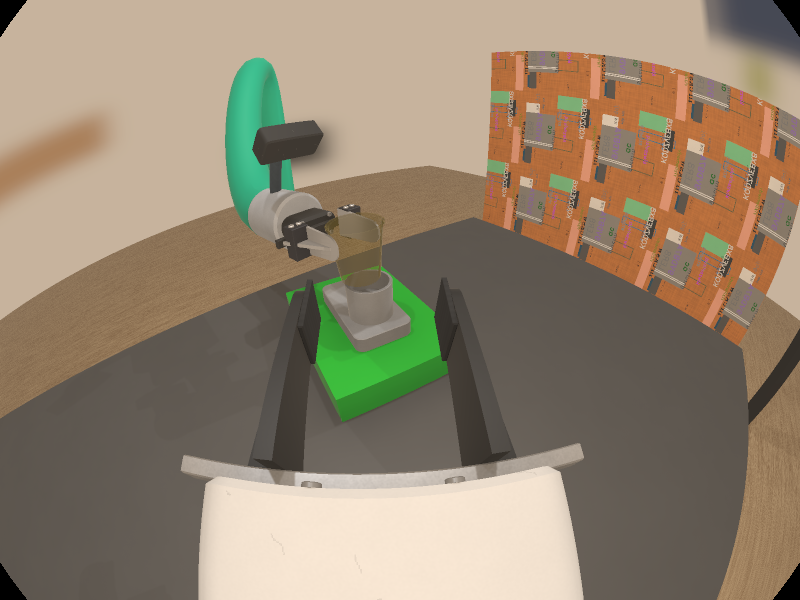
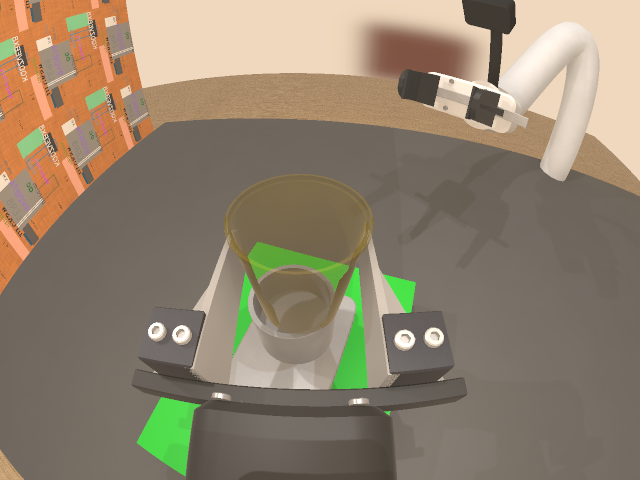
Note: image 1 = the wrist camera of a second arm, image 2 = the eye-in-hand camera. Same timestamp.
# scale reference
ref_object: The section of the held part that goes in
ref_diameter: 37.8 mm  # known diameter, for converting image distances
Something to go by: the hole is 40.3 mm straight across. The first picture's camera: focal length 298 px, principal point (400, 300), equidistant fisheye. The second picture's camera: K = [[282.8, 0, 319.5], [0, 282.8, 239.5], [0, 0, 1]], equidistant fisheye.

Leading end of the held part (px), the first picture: (360, 275)
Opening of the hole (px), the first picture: (368, 280)
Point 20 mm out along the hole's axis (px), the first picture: (367, 261)
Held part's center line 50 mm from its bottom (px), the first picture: (355, 226)
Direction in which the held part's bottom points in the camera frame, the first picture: [0.04, 0.81, 0.59]
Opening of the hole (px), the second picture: (291, 298)
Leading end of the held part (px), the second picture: (300, 299)
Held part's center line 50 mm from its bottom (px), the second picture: (298, 222)
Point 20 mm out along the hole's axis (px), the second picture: (288, 274)
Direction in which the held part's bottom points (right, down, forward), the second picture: [-0.04, 0.70, 0.71]
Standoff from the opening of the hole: 0.0059 m
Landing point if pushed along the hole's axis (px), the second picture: (301, 305)
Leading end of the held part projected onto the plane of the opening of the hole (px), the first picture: (361, 281)
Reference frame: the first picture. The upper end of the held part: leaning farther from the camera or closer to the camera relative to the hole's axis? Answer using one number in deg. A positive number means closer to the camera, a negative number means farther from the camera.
+1
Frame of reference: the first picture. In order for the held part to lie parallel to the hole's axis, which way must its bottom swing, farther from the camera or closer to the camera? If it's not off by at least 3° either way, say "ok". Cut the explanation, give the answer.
ok
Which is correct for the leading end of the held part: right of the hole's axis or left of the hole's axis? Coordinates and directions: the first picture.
Left
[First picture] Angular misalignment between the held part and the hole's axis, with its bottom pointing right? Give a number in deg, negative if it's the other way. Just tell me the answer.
+2
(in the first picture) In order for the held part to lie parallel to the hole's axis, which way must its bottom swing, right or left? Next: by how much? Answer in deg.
Left, 2°
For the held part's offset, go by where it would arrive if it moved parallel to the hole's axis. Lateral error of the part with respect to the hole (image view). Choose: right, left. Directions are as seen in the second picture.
Right
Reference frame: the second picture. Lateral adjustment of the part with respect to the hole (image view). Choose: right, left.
Left
